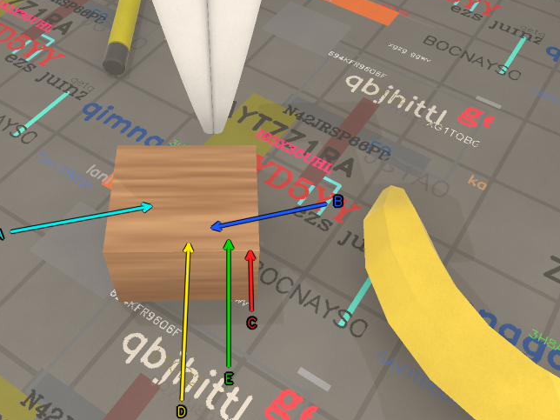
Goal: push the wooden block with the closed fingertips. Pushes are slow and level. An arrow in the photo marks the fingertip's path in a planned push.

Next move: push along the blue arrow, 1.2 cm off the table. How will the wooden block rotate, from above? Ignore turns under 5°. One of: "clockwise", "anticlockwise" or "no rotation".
no rotation
